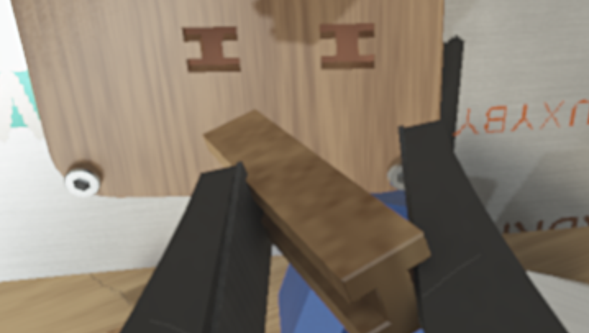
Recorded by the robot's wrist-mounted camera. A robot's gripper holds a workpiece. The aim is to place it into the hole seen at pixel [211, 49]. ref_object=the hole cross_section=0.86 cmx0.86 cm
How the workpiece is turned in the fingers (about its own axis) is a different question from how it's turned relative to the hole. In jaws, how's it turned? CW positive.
-4°

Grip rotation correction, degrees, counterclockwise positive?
-4°

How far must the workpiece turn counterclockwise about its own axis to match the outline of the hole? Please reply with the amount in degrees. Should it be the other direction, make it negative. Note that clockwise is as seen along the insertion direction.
-14

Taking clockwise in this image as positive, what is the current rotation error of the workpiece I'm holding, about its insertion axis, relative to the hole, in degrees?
-14°

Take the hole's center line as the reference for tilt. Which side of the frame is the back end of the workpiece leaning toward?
Right

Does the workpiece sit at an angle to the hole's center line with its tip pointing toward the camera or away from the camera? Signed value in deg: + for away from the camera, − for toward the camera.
+28

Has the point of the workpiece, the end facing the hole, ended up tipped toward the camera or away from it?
Away from it

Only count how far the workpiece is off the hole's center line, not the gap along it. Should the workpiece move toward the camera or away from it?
toward

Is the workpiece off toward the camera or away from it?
away
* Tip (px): (238, 146)
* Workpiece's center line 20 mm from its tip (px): (285, 190)
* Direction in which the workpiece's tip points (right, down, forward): [-0.38, -0.10, 0.92]
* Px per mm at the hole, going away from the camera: 5.3
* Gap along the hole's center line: 17.2 mm
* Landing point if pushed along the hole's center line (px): (249, 77)
